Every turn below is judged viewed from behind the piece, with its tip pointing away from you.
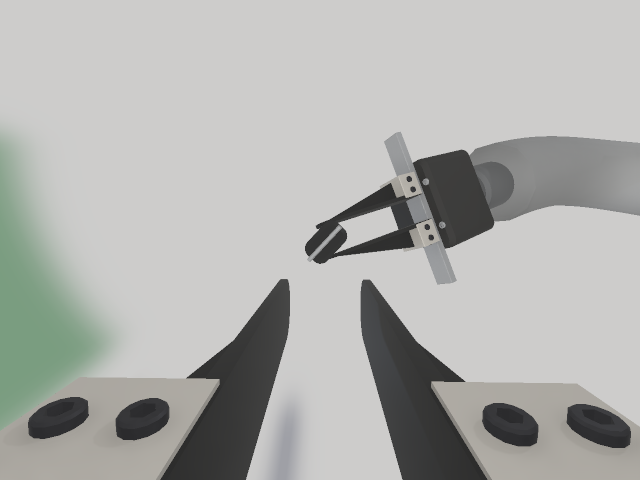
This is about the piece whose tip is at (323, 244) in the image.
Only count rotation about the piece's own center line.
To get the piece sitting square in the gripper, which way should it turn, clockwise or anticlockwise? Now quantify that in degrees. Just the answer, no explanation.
27° anticlockwise
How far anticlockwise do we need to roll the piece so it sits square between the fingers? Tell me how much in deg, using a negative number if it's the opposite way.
27
